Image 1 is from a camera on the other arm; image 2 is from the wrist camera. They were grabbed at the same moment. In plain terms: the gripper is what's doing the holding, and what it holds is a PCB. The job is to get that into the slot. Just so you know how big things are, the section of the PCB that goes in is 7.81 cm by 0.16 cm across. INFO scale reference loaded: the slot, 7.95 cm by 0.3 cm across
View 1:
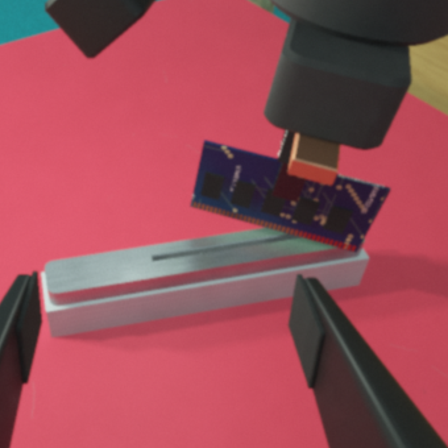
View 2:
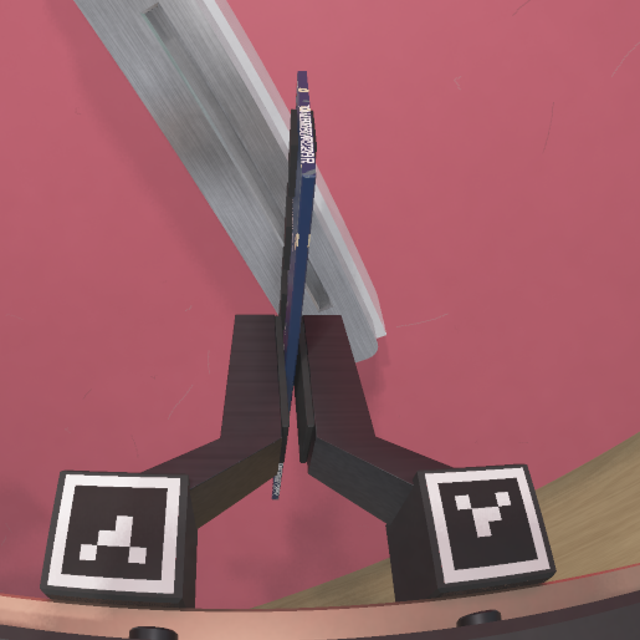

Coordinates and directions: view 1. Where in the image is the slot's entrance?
[236, 244]
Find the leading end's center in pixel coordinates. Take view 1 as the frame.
[271, 228]
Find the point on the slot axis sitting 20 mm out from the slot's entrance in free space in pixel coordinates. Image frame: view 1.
[240, 213]
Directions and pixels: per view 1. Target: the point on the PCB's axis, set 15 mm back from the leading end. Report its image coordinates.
[280, 205]
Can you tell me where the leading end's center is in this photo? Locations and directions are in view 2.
[290, 246]
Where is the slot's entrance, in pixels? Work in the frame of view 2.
[250, 172]
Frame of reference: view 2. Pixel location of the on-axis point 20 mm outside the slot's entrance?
[245, 215]
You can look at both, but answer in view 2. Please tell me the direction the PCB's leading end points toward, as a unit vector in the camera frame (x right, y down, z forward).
[0.08, -0.76, 0.65]
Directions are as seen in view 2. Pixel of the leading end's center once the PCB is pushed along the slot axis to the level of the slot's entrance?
[289, 232]
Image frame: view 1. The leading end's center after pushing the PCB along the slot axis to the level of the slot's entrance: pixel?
[269, 237]
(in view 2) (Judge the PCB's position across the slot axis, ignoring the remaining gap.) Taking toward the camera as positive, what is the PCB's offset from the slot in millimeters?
-14 mm
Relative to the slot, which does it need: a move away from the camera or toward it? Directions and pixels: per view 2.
toward
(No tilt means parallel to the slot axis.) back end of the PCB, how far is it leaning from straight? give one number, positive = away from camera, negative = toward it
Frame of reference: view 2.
+6°
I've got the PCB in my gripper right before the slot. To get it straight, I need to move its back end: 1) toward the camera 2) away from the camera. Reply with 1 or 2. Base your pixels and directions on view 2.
1
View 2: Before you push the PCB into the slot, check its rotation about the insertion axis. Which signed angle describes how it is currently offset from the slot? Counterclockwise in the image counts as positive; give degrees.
-29°
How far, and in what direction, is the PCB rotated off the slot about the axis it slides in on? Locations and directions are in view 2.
29 degrees clockwise
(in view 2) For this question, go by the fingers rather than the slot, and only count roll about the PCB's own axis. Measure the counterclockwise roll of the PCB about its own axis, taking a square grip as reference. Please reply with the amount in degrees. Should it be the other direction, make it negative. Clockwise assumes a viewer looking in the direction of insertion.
0
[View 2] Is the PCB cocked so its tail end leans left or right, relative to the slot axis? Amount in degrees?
Left, 1 deg
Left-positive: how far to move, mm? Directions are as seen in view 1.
15 mm
